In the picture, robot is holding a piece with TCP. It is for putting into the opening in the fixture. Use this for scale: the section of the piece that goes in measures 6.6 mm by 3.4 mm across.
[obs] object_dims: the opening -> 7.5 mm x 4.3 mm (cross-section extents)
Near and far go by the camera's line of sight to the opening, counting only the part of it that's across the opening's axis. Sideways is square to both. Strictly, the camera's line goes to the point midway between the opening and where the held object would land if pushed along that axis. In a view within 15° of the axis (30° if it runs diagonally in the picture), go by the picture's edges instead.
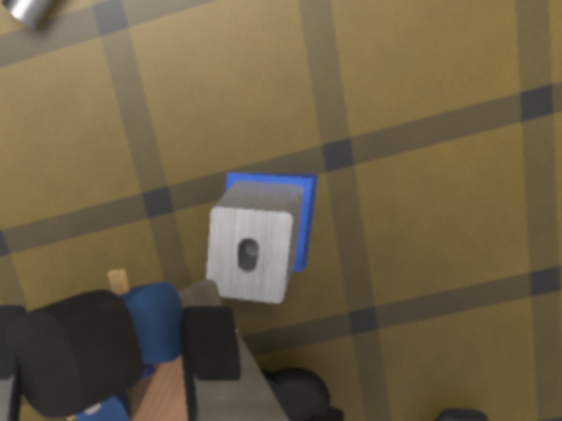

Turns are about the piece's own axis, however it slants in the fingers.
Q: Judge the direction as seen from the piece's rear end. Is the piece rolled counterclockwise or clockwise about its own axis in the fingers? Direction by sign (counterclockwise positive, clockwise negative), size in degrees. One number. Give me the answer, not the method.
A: 22
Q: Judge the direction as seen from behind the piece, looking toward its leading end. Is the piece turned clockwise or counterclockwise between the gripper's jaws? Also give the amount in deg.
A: counterclockwise, 22°
